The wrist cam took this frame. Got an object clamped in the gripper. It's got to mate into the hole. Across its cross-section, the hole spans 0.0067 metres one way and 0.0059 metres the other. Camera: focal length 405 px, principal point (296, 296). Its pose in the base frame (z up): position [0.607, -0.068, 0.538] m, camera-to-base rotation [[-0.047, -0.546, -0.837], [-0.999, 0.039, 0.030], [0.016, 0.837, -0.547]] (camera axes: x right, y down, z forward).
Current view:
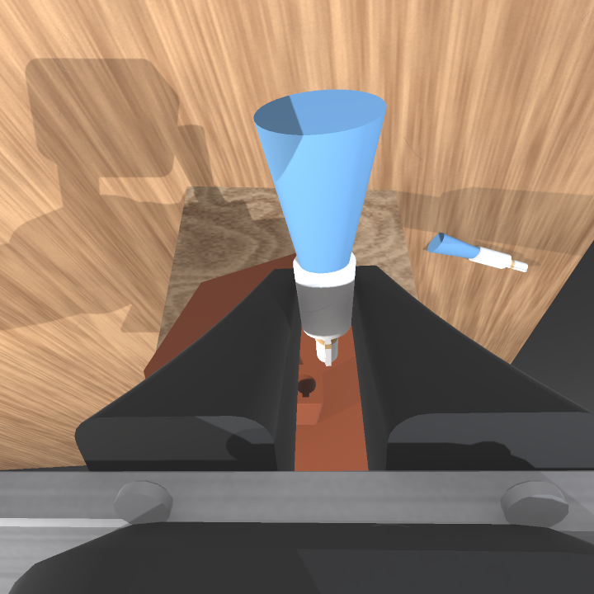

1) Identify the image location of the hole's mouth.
(305, 383)
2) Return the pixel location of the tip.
(327, 353)
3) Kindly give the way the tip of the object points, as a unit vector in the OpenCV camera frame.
[0.08, 0.52, 0.85]
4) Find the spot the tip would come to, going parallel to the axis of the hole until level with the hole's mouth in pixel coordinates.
(323, 368)
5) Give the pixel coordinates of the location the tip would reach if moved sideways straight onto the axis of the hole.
(307, 368)
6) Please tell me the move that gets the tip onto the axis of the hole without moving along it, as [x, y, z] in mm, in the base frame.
[0.5, 5.2, 4.3]
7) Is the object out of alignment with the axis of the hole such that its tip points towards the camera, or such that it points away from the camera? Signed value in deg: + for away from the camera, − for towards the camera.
3.0
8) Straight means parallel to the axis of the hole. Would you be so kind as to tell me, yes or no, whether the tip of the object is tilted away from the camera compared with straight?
Yes
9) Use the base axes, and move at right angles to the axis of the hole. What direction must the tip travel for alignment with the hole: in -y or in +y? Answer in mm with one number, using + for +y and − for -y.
5
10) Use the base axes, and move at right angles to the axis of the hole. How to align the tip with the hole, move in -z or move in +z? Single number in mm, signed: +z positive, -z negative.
4
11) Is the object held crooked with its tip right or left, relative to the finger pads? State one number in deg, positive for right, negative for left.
0.0
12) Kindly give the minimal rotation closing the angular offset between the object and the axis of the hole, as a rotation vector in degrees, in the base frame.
[0, 1, -7]
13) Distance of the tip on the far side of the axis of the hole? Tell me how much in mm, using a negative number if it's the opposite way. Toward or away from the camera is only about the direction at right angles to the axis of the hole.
5
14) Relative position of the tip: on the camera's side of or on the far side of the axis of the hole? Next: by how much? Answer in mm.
5 mm to the far side
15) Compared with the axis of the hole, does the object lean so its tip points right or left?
Right
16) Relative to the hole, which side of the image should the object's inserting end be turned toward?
Left
